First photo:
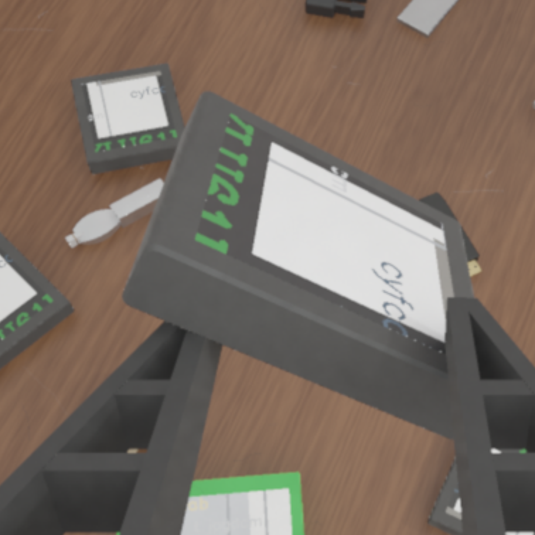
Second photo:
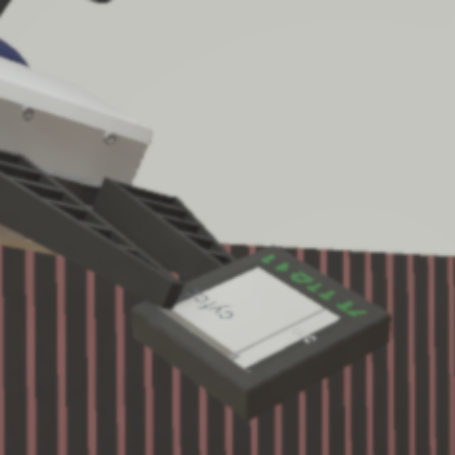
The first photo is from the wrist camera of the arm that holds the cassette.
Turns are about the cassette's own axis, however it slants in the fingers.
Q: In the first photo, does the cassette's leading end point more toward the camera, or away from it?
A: away
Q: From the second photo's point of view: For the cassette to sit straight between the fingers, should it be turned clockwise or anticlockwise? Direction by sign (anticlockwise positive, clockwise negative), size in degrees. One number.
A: -31
